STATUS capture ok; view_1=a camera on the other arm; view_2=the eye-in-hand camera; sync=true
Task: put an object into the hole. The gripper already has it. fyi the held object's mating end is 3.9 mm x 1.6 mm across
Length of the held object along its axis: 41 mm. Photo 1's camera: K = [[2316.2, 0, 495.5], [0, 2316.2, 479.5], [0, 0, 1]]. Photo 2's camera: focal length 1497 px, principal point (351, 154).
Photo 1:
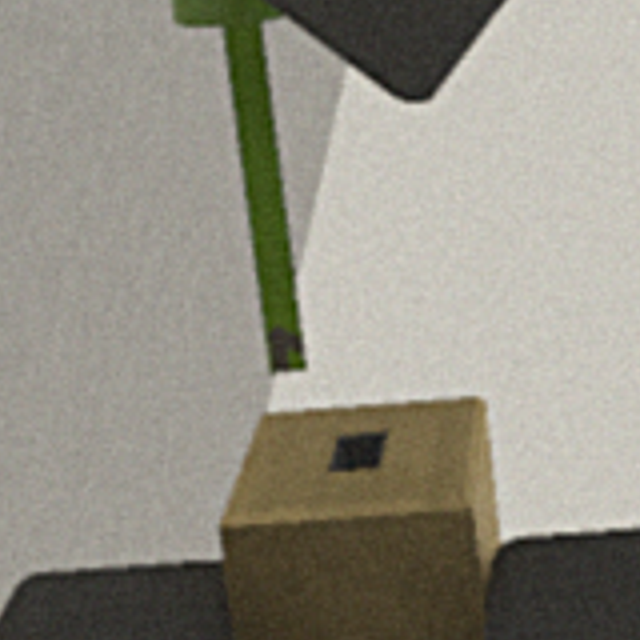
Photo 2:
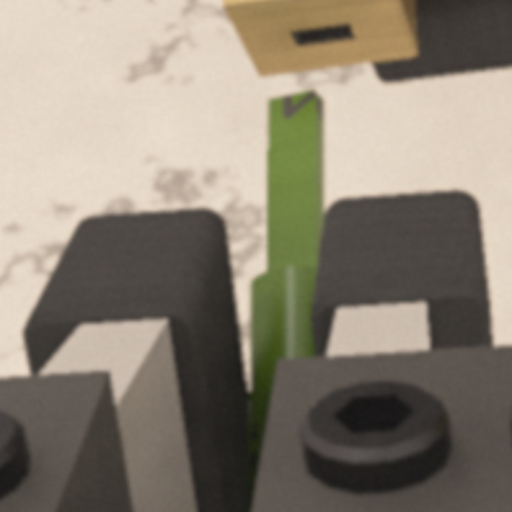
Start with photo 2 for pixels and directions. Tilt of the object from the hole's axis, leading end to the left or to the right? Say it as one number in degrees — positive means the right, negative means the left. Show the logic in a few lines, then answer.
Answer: Leading end at (295, 98)
20 mm back along its center line: (295, 349)
If it were straight, that would be at (300, 348)
The difference has a component of 4.5 px to the left
At about 14.49 px/mm, that's 4.5 / 14.49 = 0.3 mm
Its tail end leans asin(0.3 / 20) = 1° that way, so its leading end points to the right
=> +1

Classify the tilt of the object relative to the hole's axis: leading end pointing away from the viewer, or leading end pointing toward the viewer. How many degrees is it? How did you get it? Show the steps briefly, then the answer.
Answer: If it were straight, the object would be seen about 60° from end-on
It's seen about 60° from end-on
Its tail end leans 60 - 60 = 0°
=> 0°

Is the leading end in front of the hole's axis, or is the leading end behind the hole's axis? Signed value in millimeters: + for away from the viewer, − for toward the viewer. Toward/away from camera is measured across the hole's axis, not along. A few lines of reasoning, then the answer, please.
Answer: Photo 2: leading end at (295, 98), hole at (323, 35)
Photo 1: leading end at (286, 360), hole at (358, 451)
Let g be the gap along the axis, d the offset away from photo 2's camera, and s the offset to the right in photo 2
s ≈ -2.1 mm
In photo 2 it looks 4.7 mm out along the axis: 0.85 g + 0.53 d + 0.01 s = 4.7
In photo 1 it looks -2.6 mm across the axis (right is positive): -0.94 d - 0.35 s = -2.6
Solving: g = 3.3 mm, d = 3.5 mm
=> +3.5

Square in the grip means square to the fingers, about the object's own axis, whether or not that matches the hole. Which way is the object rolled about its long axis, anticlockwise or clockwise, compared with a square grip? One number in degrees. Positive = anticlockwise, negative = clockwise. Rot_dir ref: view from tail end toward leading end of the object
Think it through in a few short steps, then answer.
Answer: Across its leading end, its midline runs from (272, 103) to (319, 93)
Square in the fingers, that would run from (269, 100) to (321, 96)
So it's rolled about 16° anticlockwise
=> +16

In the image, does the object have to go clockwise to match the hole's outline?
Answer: Yes.

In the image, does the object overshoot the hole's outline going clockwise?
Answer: No.

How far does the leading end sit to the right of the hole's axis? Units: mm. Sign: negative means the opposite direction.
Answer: -2.1
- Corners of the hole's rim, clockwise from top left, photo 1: (341, 435), (384, 432), (376, 467), (331, 471)
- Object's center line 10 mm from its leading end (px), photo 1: (255, 132)
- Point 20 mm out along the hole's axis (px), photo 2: (330, 283)
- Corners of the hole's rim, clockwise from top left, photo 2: (292, 32), (347, 24), (353, 37), (298, 45)
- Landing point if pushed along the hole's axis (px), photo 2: (295, 60)
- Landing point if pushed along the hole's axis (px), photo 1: (296, 432)

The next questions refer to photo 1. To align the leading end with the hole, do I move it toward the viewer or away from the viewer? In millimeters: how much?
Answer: 3.3 mm toward

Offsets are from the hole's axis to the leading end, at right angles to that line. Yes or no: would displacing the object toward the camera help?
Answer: Yes
